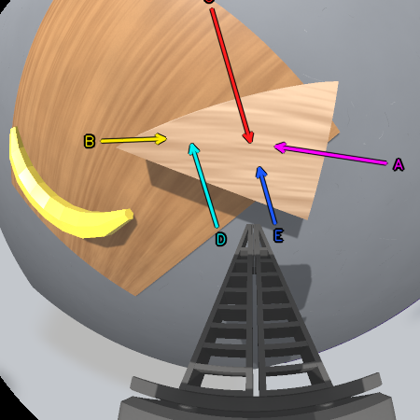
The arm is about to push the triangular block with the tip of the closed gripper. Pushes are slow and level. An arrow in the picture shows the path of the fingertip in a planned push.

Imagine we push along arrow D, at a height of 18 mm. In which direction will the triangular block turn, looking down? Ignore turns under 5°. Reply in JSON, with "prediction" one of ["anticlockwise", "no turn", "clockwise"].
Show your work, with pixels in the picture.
The push goes from (216, 226) to (191, 145).
In the picture, it goes mostly up.
The center of mass is at (250, 142).
The push's line passes left of the center of mass.
Pushing up, left of the center of mass, turns it clockwise.
Answer: {"prediction": "clockwise"}
